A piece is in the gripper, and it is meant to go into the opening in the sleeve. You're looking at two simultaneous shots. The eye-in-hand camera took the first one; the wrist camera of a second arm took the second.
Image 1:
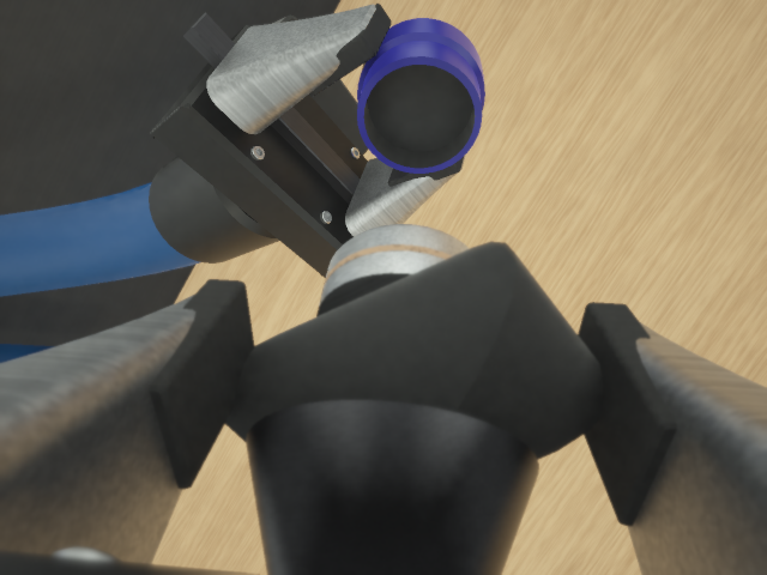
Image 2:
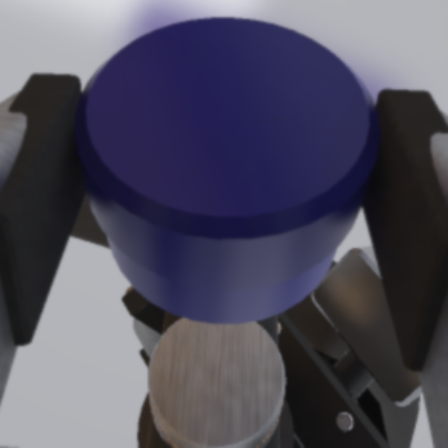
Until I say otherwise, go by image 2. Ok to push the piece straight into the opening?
Yes. It's lined up and straight, so slide it straight in.
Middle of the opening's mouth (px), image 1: (418, 121)
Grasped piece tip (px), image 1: (407, 280)
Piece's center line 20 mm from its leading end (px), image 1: (399, 369)
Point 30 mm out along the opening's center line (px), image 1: (414, 184)
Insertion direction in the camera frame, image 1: [0.08, -0.76, 0.65]
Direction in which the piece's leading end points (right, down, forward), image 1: [0.09, -0.76, 0.65]
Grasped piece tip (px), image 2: (216, 371)
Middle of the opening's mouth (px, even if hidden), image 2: (222, 211)
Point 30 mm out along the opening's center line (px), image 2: (218, 304)
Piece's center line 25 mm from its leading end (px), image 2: (215, 412)
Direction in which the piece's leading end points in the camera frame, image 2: [-0.01, -0.75, -0.66]
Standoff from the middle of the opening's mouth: 0.0613 m
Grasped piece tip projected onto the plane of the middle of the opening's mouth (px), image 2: (222, 211)
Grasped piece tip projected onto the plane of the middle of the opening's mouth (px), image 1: (418, 121)
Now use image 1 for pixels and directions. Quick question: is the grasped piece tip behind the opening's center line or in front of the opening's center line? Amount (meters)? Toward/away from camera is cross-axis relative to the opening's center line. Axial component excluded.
0.0000 m
